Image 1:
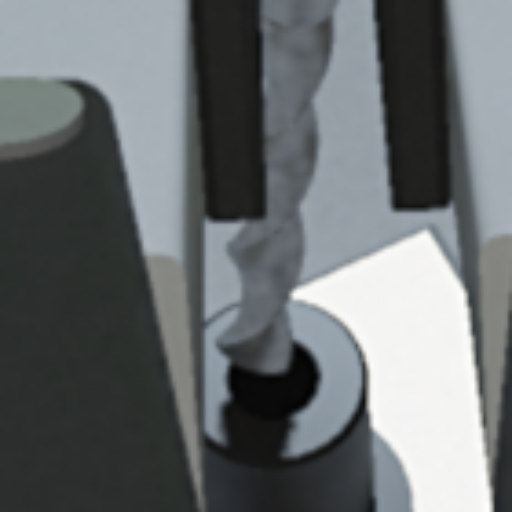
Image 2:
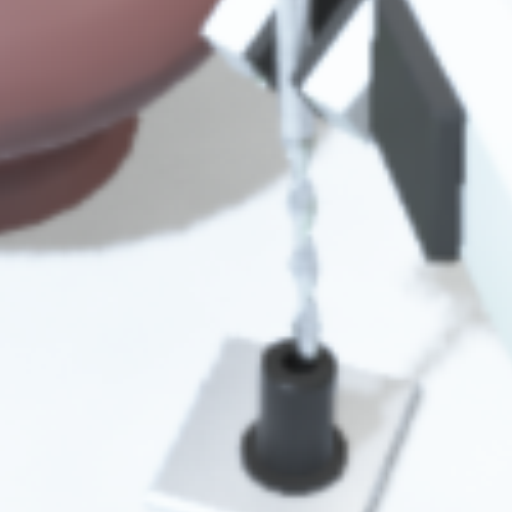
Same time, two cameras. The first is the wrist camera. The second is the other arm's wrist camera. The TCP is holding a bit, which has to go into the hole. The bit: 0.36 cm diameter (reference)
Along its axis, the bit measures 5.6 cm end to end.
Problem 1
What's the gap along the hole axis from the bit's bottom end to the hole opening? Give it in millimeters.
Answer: 3 mm
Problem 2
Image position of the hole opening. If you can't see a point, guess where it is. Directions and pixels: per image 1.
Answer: (273, 377)
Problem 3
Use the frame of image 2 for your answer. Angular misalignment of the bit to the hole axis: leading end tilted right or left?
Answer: right
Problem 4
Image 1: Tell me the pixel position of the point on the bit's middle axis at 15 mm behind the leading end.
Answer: (271, 193)
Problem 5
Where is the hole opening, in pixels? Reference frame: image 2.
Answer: (299, 361)
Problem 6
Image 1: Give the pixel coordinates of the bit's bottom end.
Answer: (252, 353)
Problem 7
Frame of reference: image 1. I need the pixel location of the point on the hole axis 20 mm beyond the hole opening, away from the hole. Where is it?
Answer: (254, 166)
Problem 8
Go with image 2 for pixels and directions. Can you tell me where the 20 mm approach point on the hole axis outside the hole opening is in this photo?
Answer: (307, 235)
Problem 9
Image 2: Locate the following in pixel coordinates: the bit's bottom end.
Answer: (306, 347)
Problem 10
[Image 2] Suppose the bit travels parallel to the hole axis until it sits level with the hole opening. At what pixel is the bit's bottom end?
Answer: (305, 364)
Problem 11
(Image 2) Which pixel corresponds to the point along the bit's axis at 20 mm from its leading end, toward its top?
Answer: (301, 212)
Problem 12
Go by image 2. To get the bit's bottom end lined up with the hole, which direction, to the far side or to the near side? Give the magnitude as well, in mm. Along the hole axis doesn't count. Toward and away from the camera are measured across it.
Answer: 0 mm
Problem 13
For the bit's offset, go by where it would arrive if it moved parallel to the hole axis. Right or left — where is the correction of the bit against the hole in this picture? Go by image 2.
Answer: Left
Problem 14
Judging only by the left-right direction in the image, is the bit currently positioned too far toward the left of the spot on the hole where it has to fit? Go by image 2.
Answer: No
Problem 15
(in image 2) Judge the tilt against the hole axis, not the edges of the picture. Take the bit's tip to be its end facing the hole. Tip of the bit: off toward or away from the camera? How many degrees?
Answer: Toward, 4°
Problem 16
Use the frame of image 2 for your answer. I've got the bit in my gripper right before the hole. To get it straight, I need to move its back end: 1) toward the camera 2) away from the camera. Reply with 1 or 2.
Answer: 1
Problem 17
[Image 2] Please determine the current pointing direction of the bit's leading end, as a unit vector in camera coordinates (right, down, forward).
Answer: [0.12, 0.78, 0.62]
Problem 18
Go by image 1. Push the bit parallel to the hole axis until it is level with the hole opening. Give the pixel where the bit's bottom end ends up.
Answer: (254, 380)
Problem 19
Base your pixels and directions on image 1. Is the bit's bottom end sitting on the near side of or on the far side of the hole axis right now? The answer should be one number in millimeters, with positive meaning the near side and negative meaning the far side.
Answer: 0
